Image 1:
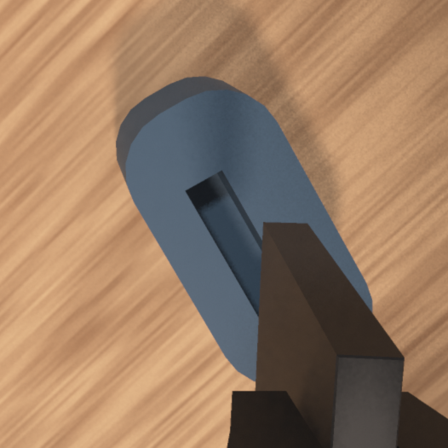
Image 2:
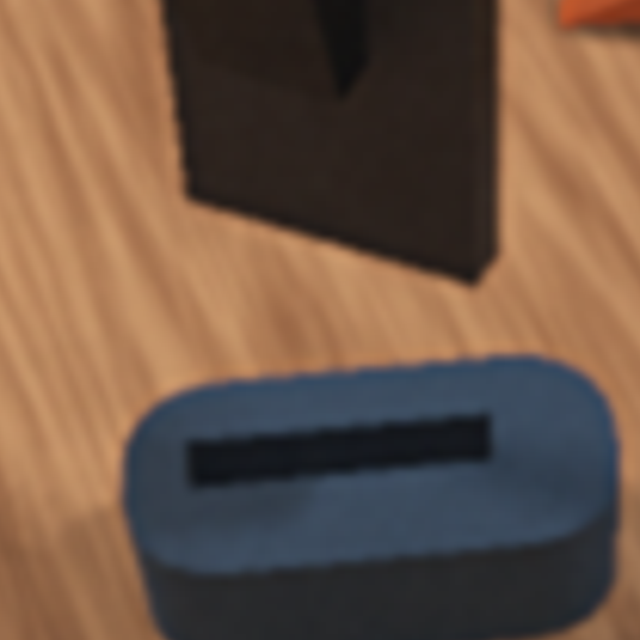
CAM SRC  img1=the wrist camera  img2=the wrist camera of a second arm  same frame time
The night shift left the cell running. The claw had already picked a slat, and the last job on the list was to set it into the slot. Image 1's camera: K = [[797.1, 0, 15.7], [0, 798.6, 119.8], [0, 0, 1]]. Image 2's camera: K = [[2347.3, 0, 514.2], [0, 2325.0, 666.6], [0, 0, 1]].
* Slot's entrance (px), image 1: [250, 263]
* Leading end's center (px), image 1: [278, 337]
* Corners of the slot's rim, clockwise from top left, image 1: [184, 190], [222, 170], [315, 333], [278, 352]
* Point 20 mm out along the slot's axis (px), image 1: [281, 304]
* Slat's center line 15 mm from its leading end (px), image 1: [300, 389]
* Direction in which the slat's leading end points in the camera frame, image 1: [0.13, -0.19, 0.97]
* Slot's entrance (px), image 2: [339, 450]
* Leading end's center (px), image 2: [340, 230]
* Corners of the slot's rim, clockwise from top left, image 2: [184, 440], [490, 411], [496, 460], [186, 490]
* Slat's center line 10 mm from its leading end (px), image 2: [335, 158]
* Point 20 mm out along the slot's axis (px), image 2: [326, 341]
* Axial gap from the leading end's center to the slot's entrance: 34.3 mm
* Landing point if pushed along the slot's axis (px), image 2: [362, 426]
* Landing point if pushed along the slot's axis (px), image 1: [227, 259]
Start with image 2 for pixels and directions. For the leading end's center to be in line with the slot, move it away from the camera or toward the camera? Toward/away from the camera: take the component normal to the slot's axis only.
Toward
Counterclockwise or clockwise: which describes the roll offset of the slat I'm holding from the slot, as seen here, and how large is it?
Clockwise, 30°.
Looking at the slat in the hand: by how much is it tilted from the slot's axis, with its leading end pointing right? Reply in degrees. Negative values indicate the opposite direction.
-2
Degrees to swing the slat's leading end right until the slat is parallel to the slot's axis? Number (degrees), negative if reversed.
2
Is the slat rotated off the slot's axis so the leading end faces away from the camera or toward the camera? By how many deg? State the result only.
5 degrees toward
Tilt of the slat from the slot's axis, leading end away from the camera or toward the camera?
Toward
